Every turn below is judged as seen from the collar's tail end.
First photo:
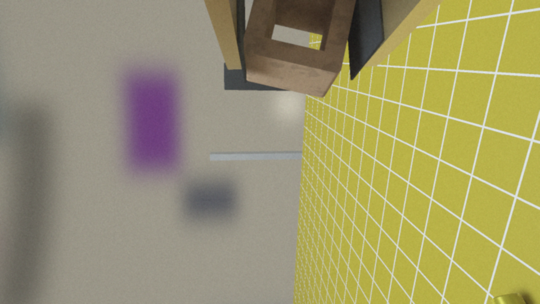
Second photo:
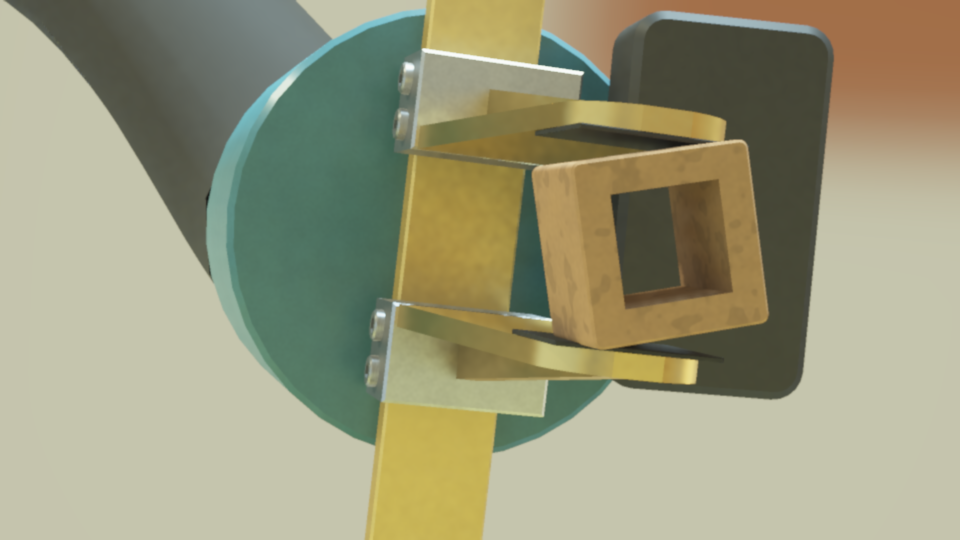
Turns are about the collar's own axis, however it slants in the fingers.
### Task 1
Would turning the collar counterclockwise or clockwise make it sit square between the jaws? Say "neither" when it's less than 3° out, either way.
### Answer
Counterclockwise
